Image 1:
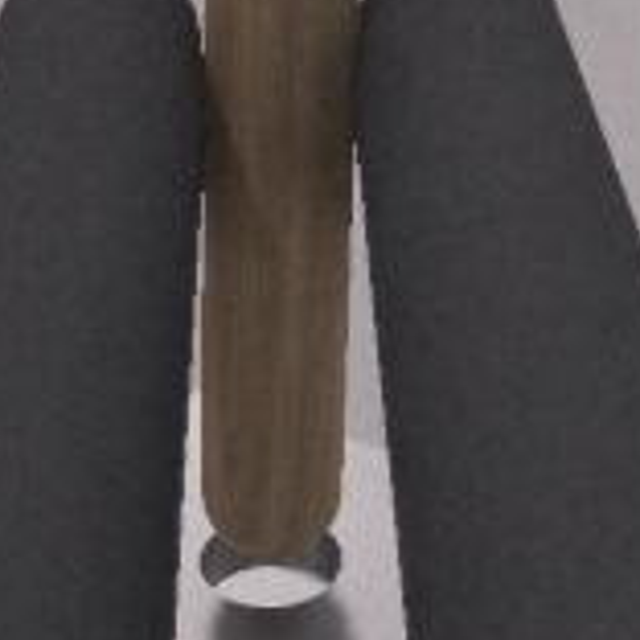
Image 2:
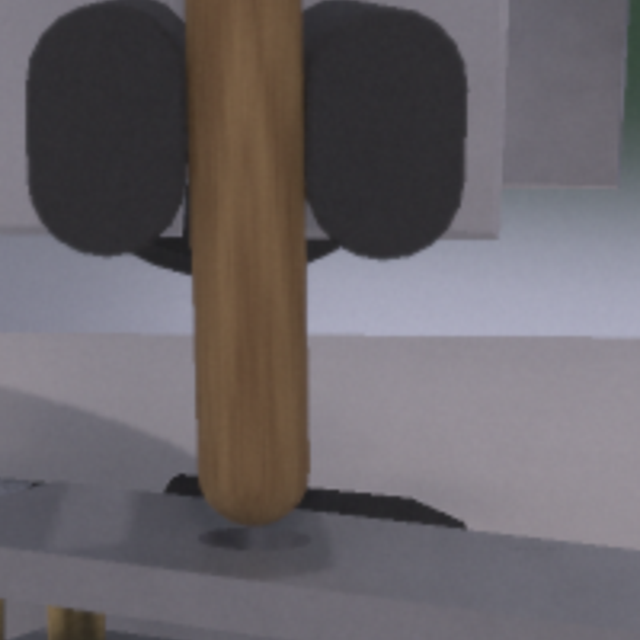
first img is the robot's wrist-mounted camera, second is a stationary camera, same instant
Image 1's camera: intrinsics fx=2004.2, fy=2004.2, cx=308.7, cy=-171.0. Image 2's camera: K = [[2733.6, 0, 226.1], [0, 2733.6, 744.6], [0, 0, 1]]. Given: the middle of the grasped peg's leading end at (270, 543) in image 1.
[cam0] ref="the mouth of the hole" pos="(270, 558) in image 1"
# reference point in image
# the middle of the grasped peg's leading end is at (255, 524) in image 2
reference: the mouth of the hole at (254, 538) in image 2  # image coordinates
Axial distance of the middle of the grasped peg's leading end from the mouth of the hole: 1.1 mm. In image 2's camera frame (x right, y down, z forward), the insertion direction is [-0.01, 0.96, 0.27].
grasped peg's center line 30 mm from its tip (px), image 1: (279, 107)
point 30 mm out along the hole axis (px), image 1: (260, 119)
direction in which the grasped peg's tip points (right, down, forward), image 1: [-0.02, 0.95, 0.32]
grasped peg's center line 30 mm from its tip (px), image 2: (246, 130)
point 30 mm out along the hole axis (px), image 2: (260, 146)
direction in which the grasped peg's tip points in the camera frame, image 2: [0.03, 0.97, 0.25]
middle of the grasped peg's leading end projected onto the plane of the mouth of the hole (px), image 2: (254, 538)
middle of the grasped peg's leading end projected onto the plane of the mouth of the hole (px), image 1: (270, 559)

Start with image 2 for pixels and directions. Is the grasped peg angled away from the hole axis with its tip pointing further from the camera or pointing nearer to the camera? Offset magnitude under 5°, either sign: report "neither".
neither

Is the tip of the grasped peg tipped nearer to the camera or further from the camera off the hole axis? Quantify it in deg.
nearer, 1°

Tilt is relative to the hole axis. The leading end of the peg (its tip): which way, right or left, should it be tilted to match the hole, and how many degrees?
Left, 2°

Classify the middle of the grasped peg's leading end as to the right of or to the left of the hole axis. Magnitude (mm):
0.0 mm

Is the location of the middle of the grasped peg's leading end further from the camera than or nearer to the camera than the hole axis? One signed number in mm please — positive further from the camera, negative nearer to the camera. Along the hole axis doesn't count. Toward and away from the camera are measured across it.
0.0

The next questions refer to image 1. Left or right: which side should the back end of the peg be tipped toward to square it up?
Left

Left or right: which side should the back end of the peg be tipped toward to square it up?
Left
